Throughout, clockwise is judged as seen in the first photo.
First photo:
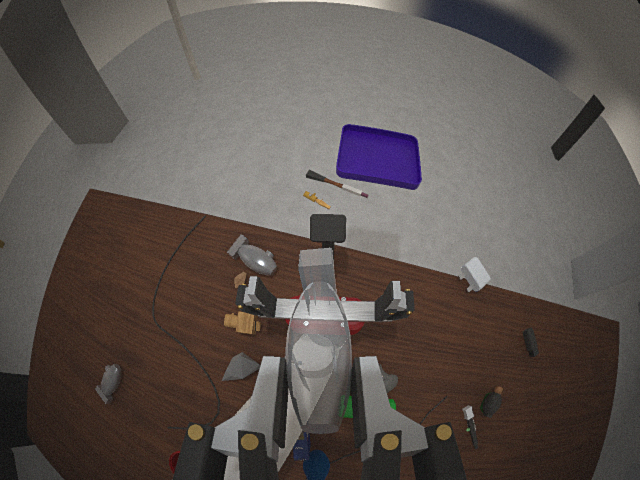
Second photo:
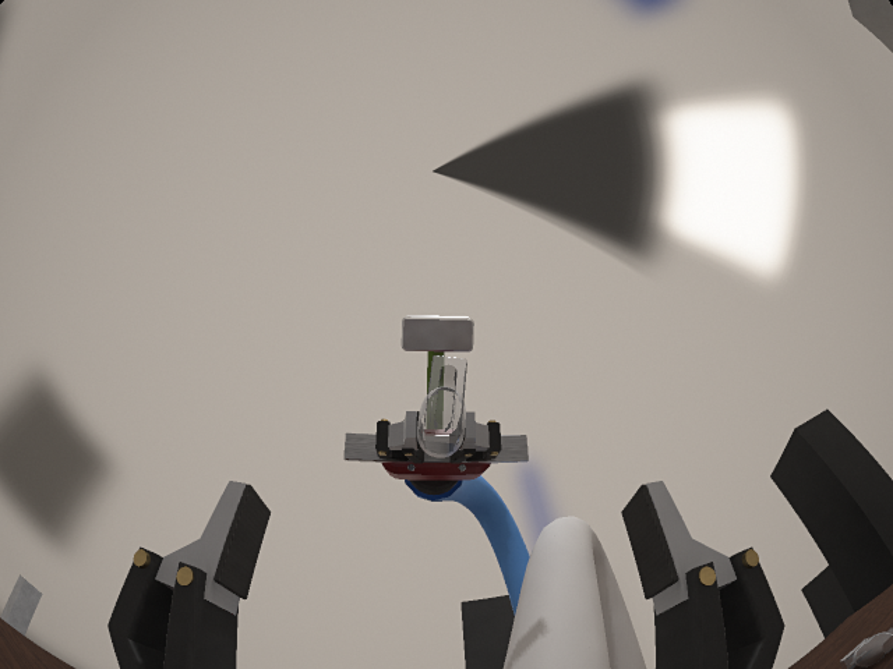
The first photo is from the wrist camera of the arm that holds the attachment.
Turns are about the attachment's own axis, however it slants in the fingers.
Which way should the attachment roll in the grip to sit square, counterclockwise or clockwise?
Clockwise

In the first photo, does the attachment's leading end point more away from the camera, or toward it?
Away

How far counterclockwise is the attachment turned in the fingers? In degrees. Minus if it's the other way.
6
